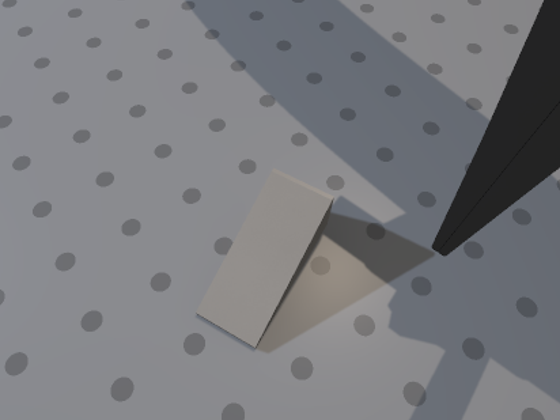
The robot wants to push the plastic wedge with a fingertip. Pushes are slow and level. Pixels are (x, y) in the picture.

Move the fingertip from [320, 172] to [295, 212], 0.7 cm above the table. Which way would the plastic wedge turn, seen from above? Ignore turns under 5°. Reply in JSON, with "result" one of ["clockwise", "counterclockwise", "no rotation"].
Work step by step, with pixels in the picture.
In the picture, it goes mostly down.
The center of mass is at [275, 243].
The push's line passes through the center of mass.
Pushing down, through the center of mass, slides it with almost no turn.
Answer: {"result": "no rotation"}
